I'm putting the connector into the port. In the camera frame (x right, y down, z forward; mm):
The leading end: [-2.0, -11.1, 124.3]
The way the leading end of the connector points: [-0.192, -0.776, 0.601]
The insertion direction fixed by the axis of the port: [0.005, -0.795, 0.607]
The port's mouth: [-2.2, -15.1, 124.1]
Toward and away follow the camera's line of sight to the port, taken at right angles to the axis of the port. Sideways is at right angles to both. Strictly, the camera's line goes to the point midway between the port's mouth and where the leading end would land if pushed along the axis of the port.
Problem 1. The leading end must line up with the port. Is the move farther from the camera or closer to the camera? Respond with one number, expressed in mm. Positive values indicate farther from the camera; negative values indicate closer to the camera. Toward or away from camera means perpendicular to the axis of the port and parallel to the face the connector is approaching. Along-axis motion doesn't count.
-3
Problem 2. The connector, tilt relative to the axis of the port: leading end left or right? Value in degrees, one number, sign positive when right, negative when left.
-11
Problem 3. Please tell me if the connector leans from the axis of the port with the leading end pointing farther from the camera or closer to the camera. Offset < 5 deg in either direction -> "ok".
ok
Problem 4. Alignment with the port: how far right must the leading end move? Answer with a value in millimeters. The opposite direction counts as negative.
0
